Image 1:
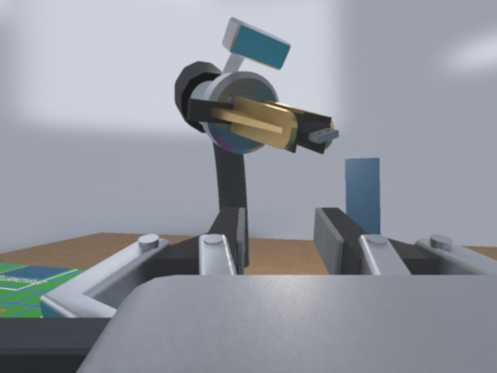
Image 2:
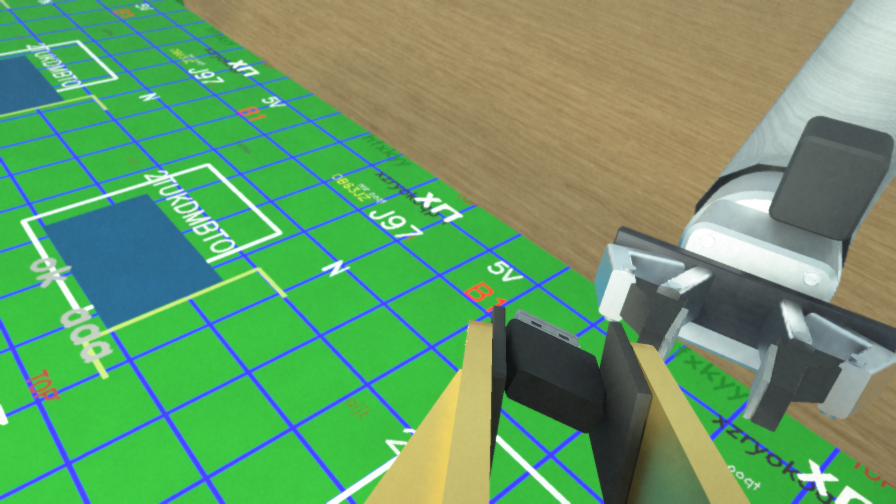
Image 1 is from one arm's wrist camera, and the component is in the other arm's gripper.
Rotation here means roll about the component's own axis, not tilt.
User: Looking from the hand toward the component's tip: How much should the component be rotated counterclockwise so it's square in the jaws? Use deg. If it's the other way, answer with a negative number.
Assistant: 19
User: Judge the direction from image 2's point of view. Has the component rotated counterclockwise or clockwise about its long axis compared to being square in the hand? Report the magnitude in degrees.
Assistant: Clockwise, 19 deg
